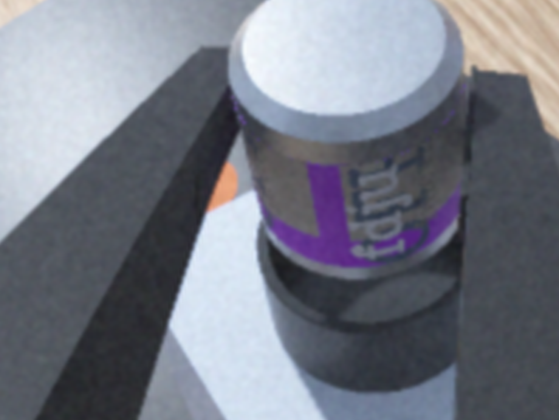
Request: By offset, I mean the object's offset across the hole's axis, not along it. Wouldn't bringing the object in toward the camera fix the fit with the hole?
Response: No
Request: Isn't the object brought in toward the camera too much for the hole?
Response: Yes
